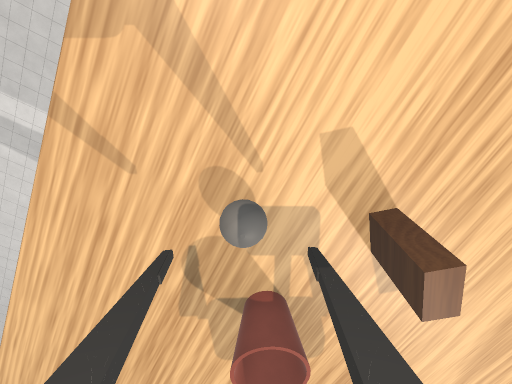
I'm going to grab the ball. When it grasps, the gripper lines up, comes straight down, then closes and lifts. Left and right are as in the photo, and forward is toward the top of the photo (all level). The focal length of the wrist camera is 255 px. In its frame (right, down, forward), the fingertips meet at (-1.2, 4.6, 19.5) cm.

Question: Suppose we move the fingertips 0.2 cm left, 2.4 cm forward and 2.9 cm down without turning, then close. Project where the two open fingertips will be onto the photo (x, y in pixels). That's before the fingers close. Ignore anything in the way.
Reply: (176, 208) and (300, 205)

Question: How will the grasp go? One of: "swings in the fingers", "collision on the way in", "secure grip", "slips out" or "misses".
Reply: slips out

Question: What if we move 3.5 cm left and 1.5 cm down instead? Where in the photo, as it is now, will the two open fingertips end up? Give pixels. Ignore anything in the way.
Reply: (135, 242) and (261, 239)

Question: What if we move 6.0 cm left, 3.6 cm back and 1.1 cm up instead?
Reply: (96, 300) and (229, 297)

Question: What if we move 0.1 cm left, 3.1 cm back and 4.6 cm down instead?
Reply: (189, 250) and (295, 248)

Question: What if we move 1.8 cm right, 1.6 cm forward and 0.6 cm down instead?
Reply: (196, 231) and (330, 228)

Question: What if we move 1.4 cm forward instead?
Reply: (171, 237) and (309, 235)

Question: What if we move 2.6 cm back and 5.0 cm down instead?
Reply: (190, 244) and (295, 242)
